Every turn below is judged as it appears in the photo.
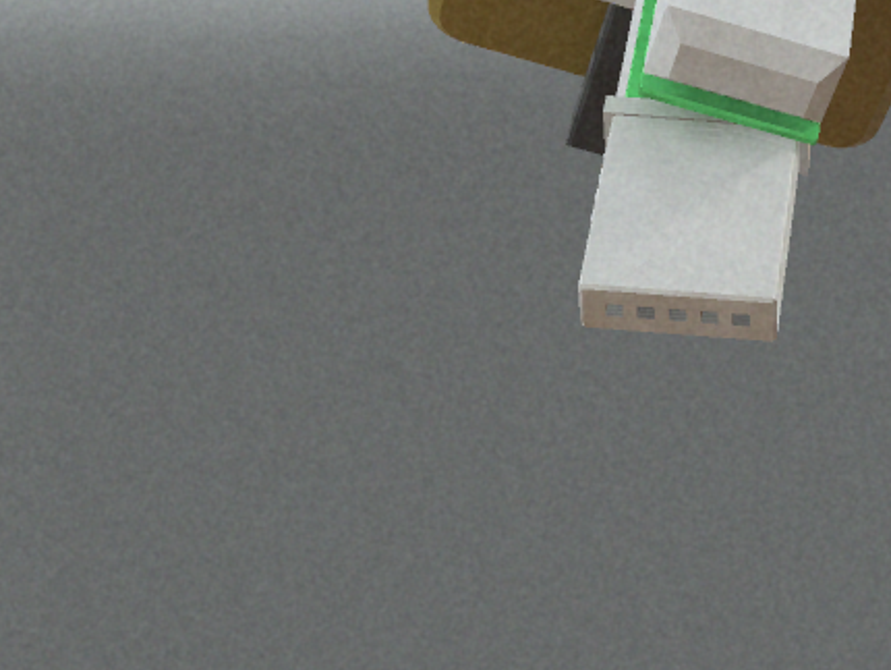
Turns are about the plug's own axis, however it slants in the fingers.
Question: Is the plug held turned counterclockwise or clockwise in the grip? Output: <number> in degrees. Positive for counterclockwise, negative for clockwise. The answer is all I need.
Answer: 16.0
